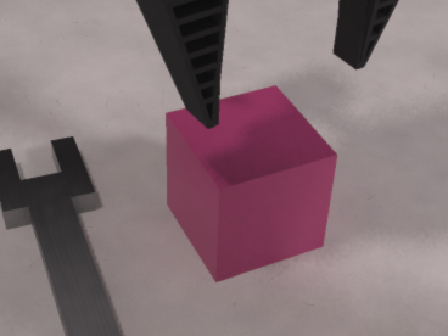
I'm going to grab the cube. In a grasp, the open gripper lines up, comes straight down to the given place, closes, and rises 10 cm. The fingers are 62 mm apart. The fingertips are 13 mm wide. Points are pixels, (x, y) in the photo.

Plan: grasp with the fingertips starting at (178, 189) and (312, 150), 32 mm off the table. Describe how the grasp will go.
It's held firmly, and lifts cleanly.
